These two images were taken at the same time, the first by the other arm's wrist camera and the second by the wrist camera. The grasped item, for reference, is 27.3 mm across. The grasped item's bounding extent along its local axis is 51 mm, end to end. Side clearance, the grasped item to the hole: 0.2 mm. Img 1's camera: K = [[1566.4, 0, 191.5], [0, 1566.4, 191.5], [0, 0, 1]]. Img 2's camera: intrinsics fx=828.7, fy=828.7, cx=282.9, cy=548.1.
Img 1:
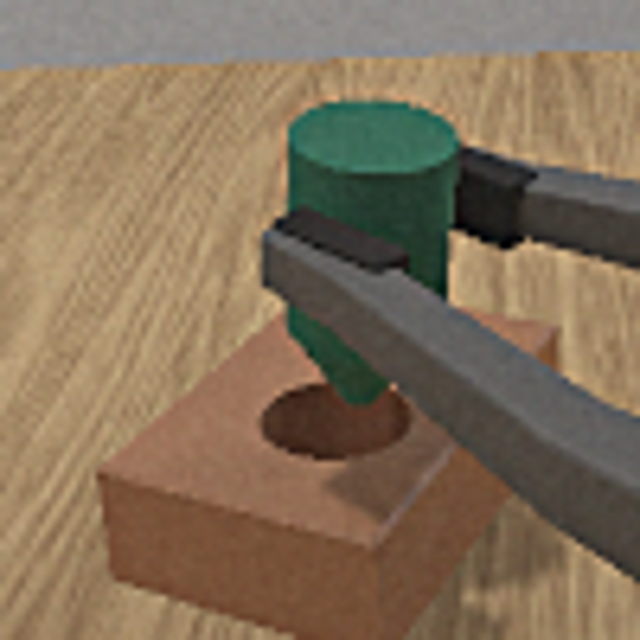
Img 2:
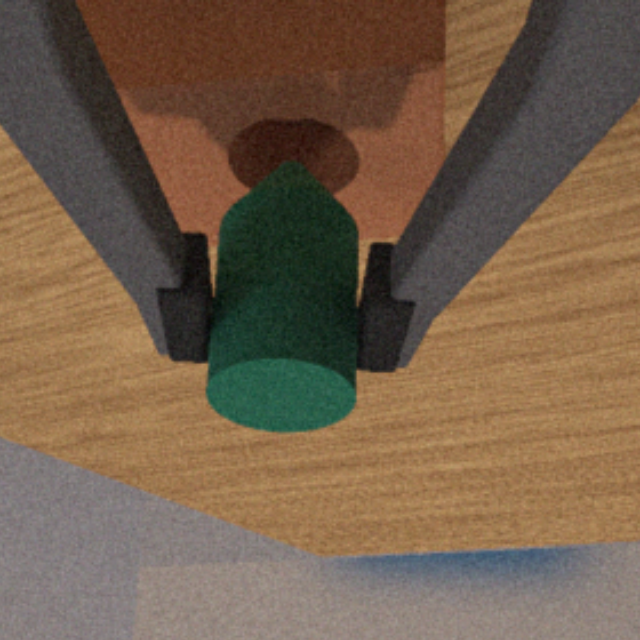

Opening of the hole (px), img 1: x=336, y=418
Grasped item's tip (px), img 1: x=359, y=398
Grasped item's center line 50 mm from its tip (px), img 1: x=372, y=143
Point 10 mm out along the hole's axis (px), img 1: x=332, y=369
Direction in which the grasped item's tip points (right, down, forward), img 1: [0.01, 0.88, 0.47]
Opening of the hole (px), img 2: x=293, y=162
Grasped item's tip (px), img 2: x=292, y=171
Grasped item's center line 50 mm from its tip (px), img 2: x=281, y=391
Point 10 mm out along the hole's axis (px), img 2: x=290, y=205
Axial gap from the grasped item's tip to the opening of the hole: 6 mm
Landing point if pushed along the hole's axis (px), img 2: x=293, y=144
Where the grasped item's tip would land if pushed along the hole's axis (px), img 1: x=361, y=427

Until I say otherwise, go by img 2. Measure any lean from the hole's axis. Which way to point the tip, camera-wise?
Toward the camera.

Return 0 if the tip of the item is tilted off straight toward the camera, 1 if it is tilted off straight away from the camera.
1

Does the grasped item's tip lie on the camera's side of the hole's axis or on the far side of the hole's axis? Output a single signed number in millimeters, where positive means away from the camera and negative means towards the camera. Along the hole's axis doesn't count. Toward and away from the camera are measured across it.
-6

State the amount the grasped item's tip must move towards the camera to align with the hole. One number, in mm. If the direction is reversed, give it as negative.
-6

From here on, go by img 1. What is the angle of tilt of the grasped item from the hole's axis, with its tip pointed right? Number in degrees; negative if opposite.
-6

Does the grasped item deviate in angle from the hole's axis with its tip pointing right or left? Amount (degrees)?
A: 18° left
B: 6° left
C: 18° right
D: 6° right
B
